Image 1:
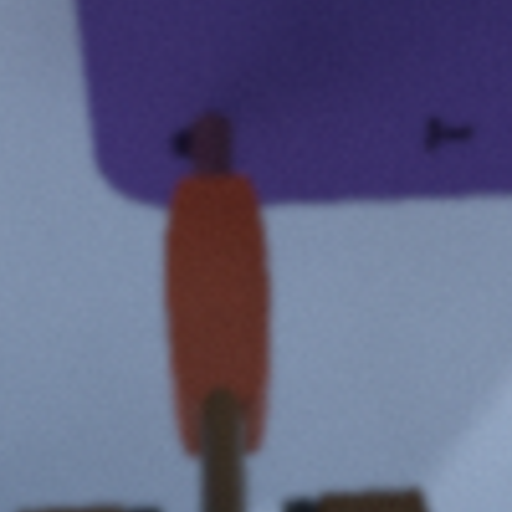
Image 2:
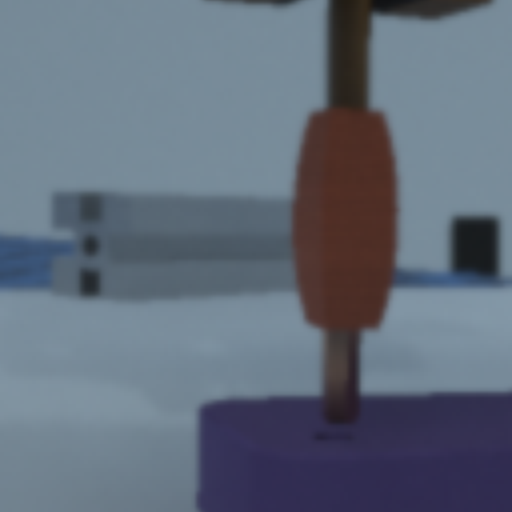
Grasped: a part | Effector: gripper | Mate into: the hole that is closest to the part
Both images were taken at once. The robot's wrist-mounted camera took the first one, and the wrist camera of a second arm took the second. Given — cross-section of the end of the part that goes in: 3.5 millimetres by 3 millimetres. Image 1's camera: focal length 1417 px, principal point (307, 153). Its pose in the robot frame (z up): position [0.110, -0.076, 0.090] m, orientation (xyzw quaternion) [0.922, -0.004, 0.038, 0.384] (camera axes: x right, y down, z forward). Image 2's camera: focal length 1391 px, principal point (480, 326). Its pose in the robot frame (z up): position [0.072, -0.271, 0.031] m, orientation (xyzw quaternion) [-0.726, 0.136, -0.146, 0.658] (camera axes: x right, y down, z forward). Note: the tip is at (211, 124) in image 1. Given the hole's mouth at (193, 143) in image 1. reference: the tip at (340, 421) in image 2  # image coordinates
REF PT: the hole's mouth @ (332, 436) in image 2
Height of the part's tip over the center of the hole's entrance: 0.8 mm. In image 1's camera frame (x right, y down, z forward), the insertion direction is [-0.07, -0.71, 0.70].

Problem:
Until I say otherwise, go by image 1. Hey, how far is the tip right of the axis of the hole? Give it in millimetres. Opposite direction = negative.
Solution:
1.5

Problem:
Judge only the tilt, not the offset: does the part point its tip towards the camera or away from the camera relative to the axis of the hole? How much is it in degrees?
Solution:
0°

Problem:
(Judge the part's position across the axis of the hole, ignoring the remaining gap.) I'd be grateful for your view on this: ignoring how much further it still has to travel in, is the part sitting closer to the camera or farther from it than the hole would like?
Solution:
closer

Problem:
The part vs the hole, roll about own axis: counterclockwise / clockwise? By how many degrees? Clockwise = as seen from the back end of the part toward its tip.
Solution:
Unclear from this view: probably between 31° clockwise and 7° counterclockwise. I'd look again from closer, or from another side.
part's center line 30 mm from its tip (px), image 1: (223, 458)
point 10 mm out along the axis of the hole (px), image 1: (195, 238)
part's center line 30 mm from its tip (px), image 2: (347, 85)
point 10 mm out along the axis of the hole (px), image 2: (335, 323)
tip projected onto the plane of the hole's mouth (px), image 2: (339, 430)
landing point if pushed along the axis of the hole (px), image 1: (211, 117)

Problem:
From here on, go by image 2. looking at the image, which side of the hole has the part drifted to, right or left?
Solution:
right

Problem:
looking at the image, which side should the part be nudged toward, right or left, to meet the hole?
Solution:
left
